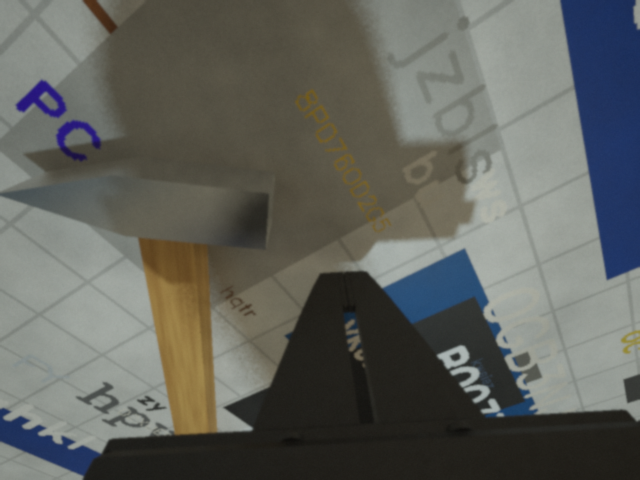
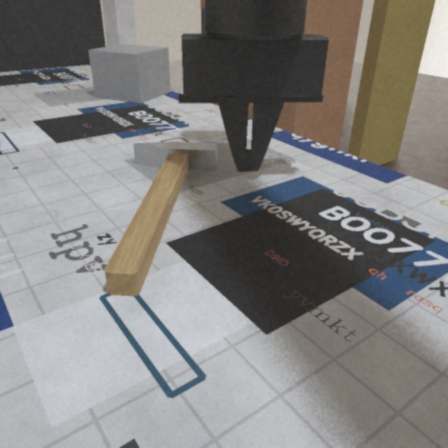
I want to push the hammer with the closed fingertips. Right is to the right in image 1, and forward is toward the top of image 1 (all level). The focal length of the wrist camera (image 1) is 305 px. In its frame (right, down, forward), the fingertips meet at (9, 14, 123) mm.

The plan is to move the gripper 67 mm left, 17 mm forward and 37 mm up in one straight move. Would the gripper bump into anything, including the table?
No

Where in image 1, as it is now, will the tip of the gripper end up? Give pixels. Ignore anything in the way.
(107, 314)
